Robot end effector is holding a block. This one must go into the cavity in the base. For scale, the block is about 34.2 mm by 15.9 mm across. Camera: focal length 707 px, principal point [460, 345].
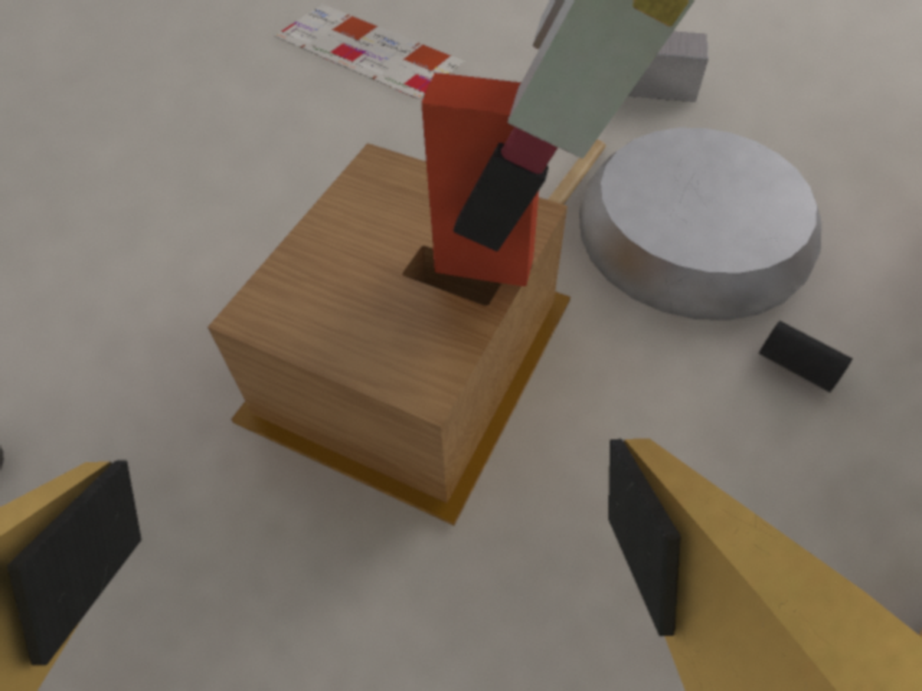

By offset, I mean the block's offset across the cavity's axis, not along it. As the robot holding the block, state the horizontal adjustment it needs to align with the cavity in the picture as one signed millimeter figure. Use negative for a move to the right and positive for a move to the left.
+11.4 mm
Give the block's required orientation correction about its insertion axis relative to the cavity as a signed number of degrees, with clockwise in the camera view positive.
13°
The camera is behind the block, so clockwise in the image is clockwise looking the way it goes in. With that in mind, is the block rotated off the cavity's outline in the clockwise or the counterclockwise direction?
It's rotated off in the counterclockwise direction.
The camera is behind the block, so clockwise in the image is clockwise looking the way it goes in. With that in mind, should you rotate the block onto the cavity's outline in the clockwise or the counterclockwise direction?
Rotate it in the clockwise direction.
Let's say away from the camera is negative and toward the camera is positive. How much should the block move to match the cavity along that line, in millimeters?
+3.7 mm
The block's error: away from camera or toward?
Away from the camera.
